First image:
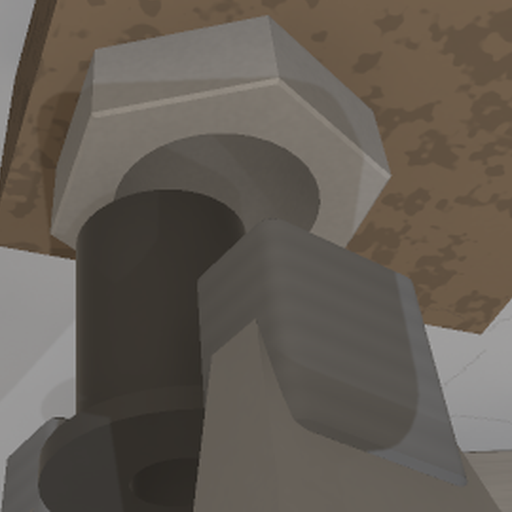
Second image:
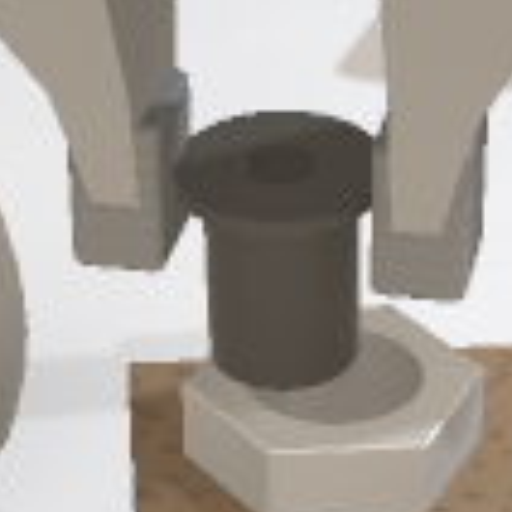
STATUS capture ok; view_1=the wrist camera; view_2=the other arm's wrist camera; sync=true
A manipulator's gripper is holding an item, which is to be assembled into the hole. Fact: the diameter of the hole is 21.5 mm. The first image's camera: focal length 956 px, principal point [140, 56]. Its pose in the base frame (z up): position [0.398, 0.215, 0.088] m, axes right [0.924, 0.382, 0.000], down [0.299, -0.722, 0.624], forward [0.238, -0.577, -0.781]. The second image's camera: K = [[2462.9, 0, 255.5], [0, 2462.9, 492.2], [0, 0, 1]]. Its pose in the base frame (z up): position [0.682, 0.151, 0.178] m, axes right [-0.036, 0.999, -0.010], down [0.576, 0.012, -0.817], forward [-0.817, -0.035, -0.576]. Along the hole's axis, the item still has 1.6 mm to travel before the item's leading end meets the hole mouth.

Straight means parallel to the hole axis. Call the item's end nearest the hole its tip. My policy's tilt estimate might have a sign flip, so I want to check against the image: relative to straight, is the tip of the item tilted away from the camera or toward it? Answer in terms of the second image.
The tip is tilted away from the camera.
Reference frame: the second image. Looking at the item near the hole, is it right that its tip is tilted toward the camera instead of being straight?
No
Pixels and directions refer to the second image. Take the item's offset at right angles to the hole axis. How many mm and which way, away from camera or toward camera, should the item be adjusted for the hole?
3.8 mm toward the camera.
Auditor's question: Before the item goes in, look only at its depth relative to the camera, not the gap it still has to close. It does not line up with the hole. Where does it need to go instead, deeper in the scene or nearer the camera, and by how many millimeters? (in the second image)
Nearer the camera, 3.8 mm
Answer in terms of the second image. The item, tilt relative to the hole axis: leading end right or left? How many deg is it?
1 deg right
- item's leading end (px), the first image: [161, 246]
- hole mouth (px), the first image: [216, 208]
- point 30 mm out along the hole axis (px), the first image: [239, 490]
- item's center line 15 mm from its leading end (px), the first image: [172, 375]
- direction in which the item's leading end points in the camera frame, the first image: [-0.05, -0.65, 0.76]
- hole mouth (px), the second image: [333, 374]
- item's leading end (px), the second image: [284, 345]
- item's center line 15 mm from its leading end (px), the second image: [282, 240]
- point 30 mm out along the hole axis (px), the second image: [335, 147]
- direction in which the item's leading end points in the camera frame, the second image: [0.03, 0.78, 0.62]
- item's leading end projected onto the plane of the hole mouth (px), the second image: [284, 357]
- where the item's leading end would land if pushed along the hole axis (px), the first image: [161, 234]
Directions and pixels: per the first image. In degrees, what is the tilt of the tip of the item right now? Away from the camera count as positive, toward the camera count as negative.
-2°
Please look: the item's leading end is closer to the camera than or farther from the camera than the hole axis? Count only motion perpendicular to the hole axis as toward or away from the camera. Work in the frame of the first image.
farther
